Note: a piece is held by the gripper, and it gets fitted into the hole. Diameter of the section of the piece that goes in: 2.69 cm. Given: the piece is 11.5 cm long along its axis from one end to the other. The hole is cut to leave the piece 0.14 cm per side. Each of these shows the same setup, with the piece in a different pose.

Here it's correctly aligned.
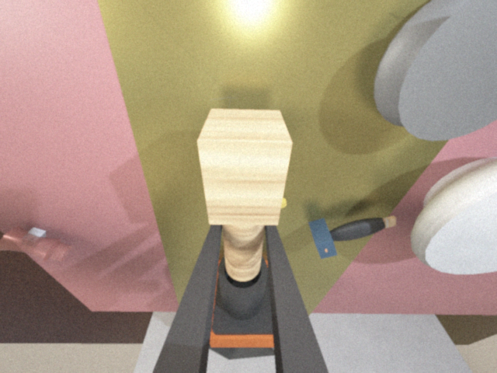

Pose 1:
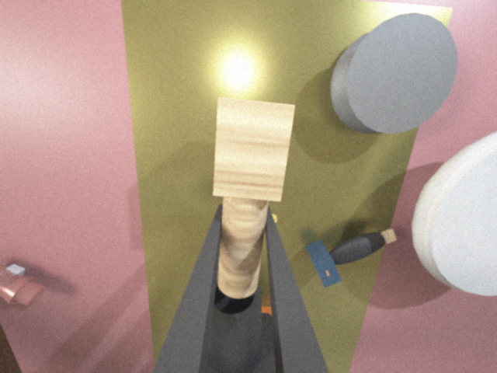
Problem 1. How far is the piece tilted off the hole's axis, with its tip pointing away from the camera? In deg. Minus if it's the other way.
1
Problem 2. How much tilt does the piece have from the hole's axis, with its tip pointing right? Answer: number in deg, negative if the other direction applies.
-7
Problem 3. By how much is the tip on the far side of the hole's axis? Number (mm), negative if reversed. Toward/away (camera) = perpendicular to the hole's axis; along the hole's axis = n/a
-1
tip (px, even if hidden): [237, 284]
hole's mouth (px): [233, 294]
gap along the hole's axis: 9 mm

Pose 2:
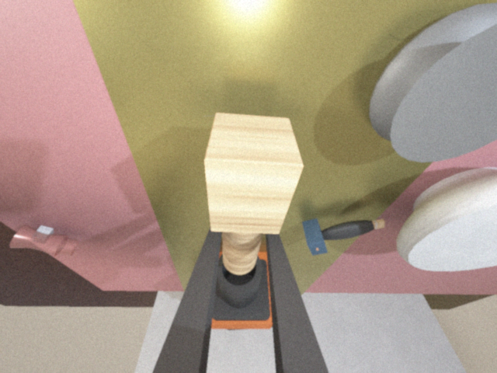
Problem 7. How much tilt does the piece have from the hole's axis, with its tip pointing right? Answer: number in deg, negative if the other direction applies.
-3
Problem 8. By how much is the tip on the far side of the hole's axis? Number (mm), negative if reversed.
0
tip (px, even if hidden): [239, 258]
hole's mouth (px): [239, 267]
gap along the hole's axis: 17 mm

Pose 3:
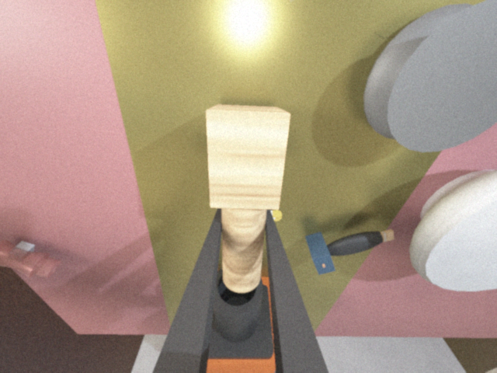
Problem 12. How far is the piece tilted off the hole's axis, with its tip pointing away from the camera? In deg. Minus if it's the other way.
-9
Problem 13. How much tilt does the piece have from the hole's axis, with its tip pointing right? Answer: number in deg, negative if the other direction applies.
-1
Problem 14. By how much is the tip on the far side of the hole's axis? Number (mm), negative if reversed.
-2
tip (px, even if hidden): [241, 277]
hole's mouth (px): [237, 285]
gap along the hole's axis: 13 mm

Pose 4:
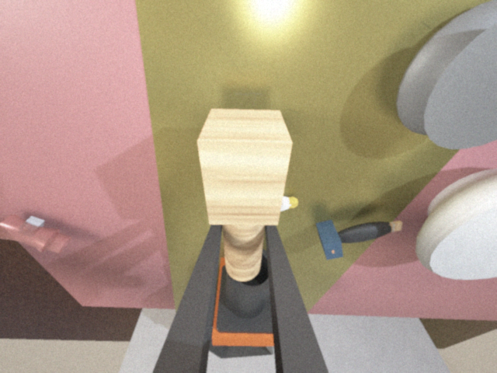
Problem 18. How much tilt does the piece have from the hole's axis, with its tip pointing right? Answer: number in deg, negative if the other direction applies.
4
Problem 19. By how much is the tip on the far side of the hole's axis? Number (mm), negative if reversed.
-2
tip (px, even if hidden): [243, 265]
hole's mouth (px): [251, 267]
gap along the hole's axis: 3 mm
